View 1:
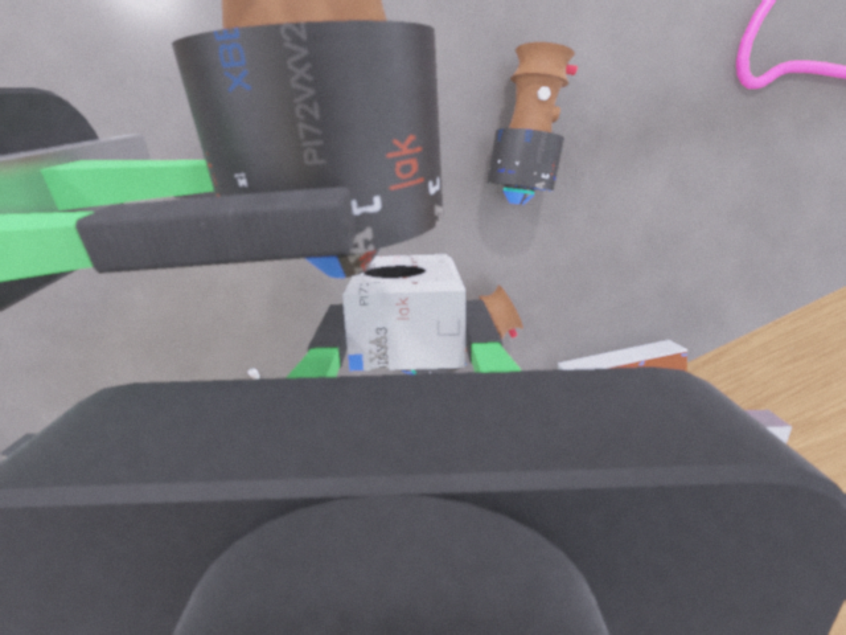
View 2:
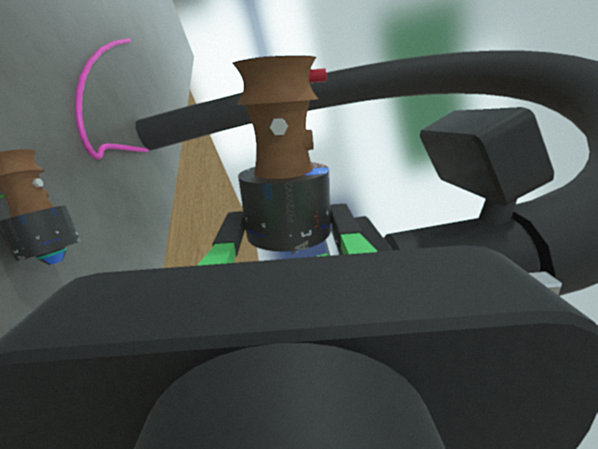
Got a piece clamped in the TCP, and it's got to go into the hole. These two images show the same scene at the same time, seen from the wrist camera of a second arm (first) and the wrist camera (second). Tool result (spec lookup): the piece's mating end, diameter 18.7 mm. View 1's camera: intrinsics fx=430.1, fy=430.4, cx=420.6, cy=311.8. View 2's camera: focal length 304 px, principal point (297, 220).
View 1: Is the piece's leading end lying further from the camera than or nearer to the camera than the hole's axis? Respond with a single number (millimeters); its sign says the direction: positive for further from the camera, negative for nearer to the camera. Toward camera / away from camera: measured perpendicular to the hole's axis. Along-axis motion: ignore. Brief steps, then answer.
View 1: leading end at (346, 270), hole at (395, 271)
View 2: leading end at (290, 250), hole at (204, 284)
Let g be the gap along the axis, d the offset away from view 1's camera, and s the offset to the right in view 1
s ≈ -12.1 mm
In view 1 it looks 0.7 mm out along the axis: 0.98 g + 0.22 d + 0.01 s = 0.7
In view 2 it looks 43.1 mm across the axis (right is positive): -0.95 d + 0.32 s = 43.1
Solving: g = 11.9 mm, d = -49.4 mm
Final answer: -49.4
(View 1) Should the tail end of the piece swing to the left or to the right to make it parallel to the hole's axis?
right
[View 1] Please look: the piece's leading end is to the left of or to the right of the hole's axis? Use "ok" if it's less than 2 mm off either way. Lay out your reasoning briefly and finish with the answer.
Leading end at (346, 270), hole at (395, 271)
Gap along the axis ≈ 12.1 mm
Pushed straight in, it lands at (351, 325)
Its miss has a component of 45.2 px to the left
Scale that way ≈ 3.73 px/mm
Offset = 45.2 / 3.73 = 12.1 mm
Final answer: left
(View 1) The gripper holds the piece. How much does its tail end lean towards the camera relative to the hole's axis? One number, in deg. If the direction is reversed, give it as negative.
9
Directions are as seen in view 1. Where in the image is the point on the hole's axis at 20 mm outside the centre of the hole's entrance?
(392, 208)
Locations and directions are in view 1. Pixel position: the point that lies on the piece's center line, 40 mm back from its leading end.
(309, 39)
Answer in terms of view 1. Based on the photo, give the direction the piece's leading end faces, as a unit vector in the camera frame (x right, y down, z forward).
[0.07, 0.88, 0.46]
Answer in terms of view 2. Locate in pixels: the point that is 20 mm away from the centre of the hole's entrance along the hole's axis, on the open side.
(191, 252)
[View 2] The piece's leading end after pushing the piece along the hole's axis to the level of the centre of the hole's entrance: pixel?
(296, 271)
